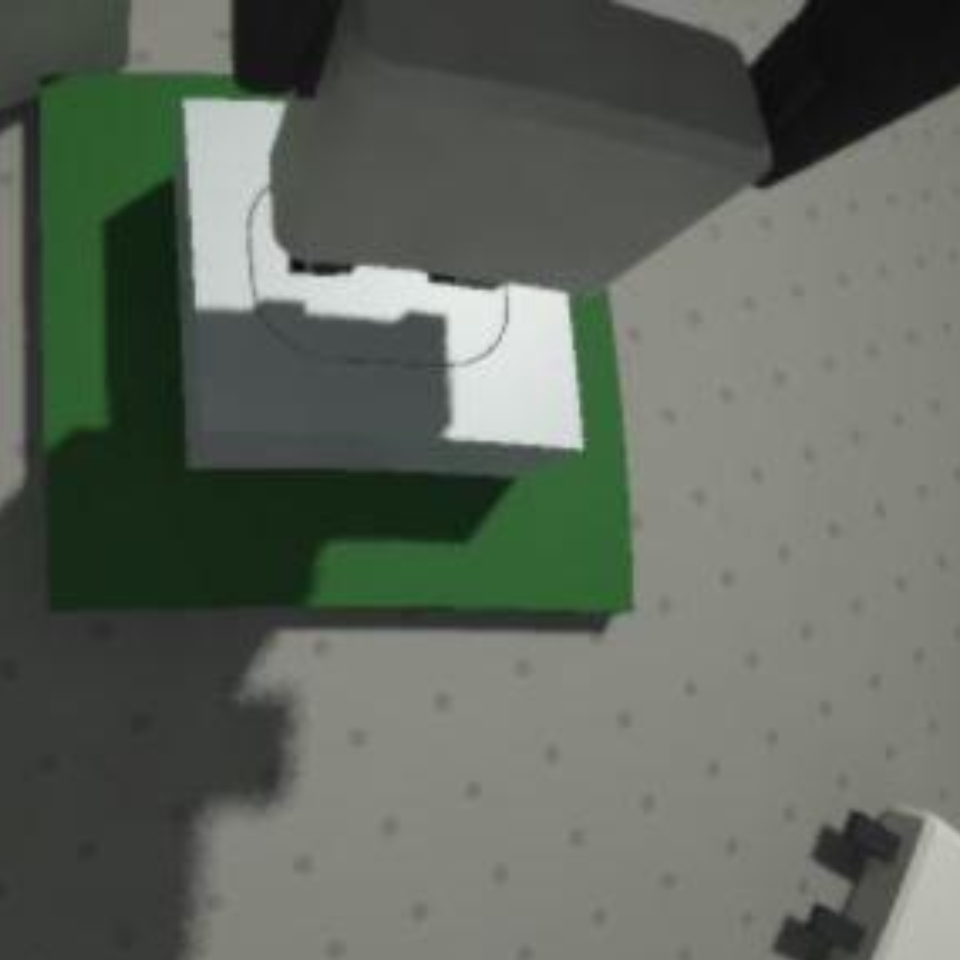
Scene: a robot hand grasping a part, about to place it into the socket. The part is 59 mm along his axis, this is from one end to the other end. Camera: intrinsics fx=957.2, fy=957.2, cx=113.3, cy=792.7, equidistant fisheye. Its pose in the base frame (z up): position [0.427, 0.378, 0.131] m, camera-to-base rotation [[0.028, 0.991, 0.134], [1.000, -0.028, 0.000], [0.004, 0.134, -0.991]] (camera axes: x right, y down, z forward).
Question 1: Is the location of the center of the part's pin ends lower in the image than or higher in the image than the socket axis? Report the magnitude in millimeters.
Lower, 4.8 mm
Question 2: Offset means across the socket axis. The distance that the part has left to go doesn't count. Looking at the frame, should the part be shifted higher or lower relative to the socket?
Higher
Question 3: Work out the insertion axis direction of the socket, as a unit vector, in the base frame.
[0.00, 0.00, -1.00]
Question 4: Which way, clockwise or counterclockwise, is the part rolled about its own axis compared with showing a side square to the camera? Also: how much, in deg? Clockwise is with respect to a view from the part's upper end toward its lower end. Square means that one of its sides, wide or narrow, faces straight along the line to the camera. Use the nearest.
Counterclockwise, 36 degrees
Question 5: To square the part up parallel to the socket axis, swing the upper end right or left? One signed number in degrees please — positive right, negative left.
0
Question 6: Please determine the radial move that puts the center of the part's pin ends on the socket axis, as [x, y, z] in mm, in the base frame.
[-4.8, 0.0, 0.0]
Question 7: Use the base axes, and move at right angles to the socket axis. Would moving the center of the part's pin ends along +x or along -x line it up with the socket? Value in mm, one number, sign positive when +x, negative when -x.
-4.8
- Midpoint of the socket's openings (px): x=381, y=264
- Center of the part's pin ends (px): x=401, y=269
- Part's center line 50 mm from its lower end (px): x=540, y=91
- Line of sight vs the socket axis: 29 degrees
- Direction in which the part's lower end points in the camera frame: [0.00, -0.13, 0.99]
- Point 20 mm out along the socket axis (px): x=420, y=209
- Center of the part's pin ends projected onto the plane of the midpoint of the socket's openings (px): x=384, y=292
